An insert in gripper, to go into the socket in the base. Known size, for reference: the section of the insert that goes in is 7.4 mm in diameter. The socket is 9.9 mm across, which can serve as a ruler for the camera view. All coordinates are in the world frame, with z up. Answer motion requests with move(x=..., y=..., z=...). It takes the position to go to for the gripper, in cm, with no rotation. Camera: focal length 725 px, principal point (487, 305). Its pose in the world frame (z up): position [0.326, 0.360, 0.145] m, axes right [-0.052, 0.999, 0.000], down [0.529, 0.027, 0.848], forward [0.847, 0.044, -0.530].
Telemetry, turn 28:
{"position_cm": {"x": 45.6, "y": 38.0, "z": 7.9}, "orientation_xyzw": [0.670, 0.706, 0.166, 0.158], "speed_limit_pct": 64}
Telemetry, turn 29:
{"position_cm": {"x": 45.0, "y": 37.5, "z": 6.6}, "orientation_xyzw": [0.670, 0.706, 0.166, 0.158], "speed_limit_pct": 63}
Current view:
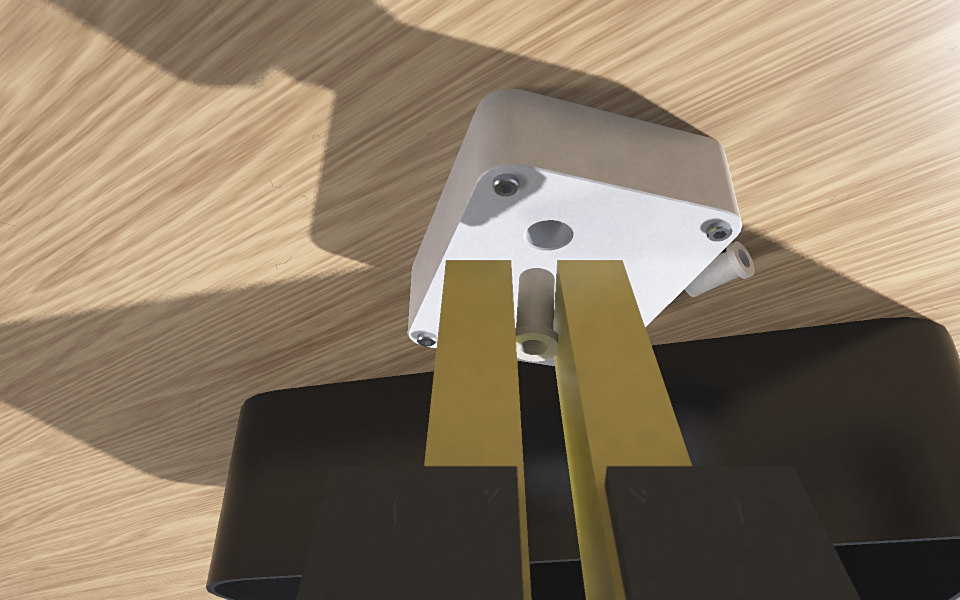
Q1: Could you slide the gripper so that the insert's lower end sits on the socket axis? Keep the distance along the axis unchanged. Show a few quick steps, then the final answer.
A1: Now at {"x": 45.0, "y": 37.5, "z": 6.6}
Move by {"x": -0.1, "y": 0.3, "z": 0.0}
x: 45.0 - 0.1 = 44.9
y: 37.5 + 0.3 = 37.8
z: 6.6 + 0.0 = 6.6
So: move(x=44.9, y=37.8, z=6.6)

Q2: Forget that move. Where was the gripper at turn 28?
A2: {"x": 45.6, "y": 38.0, "z": 7.9}

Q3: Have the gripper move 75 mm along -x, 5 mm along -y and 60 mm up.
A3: move(x=37.5, y=37.0, z=12.6)
